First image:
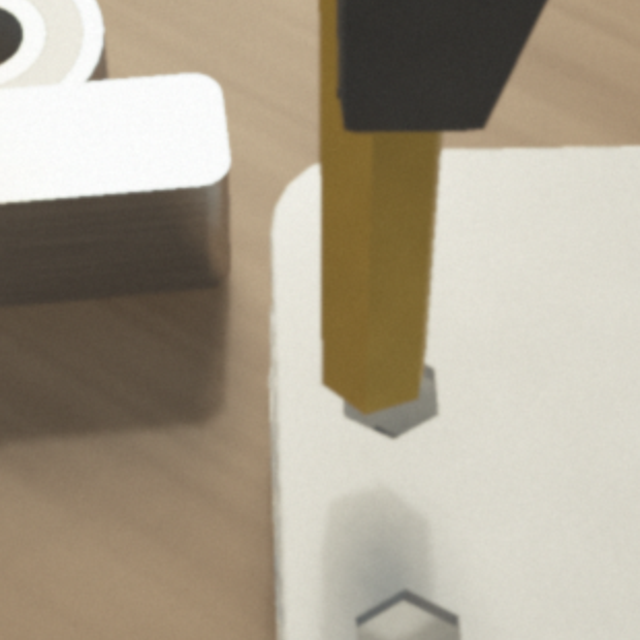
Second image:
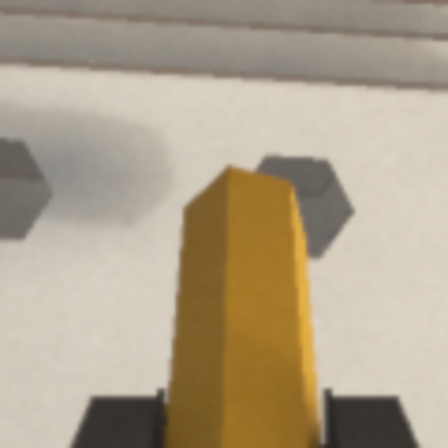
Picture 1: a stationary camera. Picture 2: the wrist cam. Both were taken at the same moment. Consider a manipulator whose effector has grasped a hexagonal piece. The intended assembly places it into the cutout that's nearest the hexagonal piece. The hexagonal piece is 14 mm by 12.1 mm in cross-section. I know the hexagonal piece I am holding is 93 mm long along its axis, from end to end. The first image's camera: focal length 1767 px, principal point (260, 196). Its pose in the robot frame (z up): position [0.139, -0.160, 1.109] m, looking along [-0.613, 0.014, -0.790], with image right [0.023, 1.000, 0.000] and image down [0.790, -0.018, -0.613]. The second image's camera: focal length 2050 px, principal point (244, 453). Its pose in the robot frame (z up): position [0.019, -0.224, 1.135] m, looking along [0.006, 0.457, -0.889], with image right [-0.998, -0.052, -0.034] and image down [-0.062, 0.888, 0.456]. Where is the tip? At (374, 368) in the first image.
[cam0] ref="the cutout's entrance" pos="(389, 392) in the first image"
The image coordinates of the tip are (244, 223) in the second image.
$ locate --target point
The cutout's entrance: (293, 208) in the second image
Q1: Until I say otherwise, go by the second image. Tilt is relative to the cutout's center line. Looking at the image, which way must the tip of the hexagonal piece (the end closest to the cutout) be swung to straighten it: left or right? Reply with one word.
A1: right
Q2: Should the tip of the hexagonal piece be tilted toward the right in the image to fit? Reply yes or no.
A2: yes
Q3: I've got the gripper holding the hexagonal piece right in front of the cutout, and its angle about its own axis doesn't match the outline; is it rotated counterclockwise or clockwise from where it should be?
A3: It's rotated 13° clockwise from where it should be.
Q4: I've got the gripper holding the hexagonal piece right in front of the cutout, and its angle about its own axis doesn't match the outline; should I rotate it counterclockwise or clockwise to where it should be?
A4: Rotate it 13° counterclockwise.
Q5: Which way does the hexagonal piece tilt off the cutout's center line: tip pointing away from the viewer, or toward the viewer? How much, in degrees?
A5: 2° away
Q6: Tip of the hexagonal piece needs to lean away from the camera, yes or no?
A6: No
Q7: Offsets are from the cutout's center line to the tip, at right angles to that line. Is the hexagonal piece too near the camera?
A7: Yes
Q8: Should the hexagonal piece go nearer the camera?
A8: No
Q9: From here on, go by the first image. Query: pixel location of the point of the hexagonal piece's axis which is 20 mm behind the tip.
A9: (377, 270)
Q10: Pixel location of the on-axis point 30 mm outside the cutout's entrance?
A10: (404, 259)
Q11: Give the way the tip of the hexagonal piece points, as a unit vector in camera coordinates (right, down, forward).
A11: [0.03, 0.64, 0.77]
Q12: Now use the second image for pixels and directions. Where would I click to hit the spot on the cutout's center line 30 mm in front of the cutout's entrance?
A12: (289, 308)
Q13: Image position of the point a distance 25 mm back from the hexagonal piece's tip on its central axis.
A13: (244, 306)
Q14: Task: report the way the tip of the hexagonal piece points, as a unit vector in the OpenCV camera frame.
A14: [0.00, -0.43, 0.90]
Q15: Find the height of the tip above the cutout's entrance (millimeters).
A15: 14.5
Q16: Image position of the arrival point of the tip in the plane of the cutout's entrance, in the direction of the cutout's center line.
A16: (249, 179)
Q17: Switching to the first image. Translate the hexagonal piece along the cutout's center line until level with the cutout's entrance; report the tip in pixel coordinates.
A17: (368, 427)
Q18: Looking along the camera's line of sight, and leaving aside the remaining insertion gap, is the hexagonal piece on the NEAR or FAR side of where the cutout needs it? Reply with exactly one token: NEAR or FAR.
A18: NEAR
